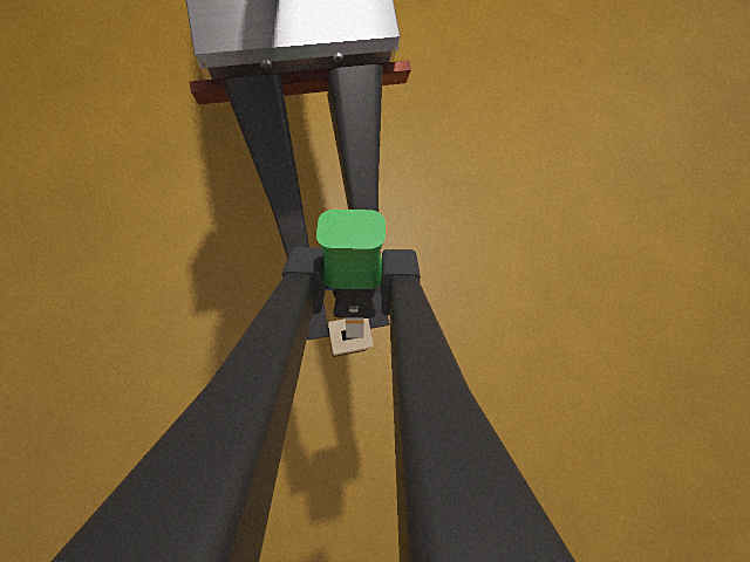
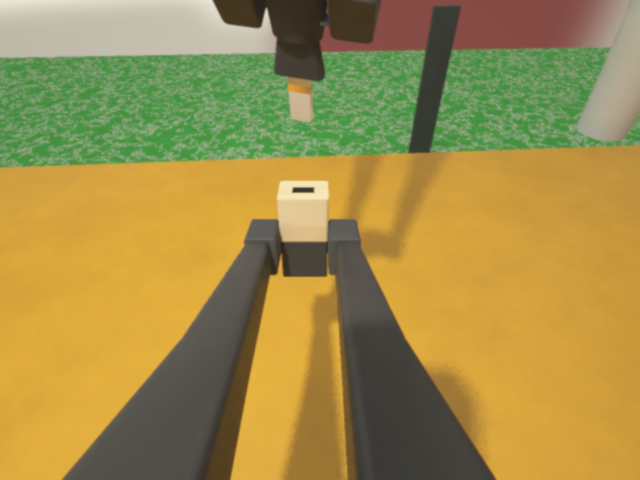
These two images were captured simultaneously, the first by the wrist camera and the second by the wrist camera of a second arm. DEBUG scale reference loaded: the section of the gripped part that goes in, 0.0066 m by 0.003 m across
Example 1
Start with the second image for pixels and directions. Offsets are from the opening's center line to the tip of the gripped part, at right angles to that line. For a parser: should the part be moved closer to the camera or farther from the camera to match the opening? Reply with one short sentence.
It should be moved closer to the camera.

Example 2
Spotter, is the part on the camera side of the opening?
No

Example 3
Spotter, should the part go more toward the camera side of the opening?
Yes

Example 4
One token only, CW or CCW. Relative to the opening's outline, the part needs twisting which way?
CCW

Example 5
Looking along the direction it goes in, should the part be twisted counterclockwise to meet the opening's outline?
Yes.

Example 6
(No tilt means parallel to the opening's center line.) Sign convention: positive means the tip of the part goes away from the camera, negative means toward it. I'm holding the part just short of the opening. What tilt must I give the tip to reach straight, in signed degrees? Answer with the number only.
-24.6
